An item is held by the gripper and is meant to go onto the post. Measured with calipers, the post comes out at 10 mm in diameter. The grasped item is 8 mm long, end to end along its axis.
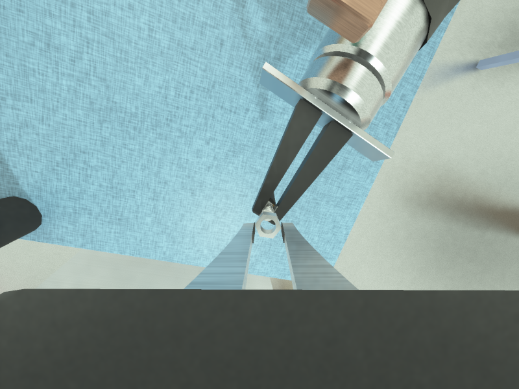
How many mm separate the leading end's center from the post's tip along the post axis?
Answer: Can't tell exactly at this size: about 8 to 25 mm. A closer look would help.
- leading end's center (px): x=268, y=222

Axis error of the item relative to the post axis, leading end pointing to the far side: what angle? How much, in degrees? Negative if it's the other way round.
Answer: 2.6
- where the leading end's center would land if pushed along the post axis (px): x=267, y=217
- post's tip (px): x=267, y=215
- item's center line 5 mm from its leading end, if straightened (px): x=268, y=225
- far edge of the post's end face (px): x=267, y=221
